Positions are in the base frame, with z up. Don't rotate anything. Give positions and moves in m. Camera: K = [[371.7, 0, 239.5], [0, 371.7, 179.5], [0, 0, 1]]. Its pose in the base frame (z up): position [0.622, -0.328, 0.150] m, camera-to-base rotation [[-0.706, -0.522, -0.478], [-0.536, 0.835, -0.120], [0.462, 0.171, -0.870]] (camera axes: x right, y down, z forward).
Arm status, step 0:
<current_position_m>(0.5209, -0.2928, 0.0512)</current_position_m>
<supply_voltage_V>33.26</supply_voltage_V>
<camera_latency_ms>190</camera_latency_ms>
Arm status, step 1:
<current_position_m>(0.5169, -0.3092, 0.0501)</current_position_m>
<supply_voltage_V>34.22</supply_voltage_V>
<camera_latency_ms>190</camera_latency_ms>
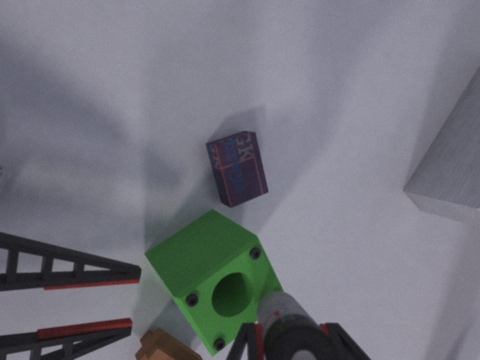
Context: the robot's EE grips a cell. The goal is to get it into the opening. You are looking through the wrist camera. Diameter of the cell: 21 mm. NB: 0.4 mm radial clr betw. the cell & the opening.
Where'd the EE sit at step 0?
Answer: (0.5209, -0.2928, 0.0512)
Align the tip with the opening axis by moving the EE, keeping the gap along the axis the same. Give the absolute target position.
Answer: (0.5402, -0.3061, 0.0501)
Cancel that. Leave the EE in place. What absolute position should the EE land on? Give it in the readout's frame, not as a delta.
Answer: (0.5169, -0.3092, 0.0501)
